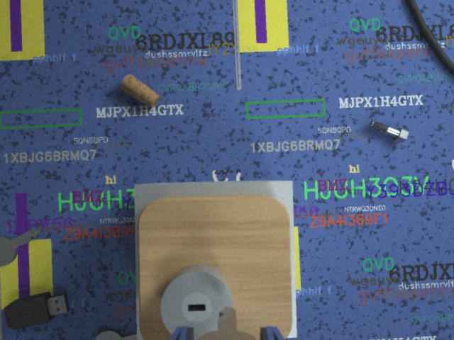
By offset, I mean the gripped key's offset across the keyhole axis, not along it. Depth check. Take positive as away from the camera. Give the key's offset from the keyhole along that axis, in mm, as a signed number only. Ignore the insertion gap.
-2.9
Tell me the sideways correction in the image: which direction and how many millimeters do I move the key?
Left, 12.7 mm
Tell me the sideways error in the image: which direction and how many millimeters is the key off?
Right, 12.7 mm
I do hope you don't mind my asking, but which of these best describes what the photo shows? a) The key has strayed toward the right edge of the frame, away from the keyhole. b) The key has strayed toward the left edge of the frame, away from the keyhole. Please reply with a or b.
a
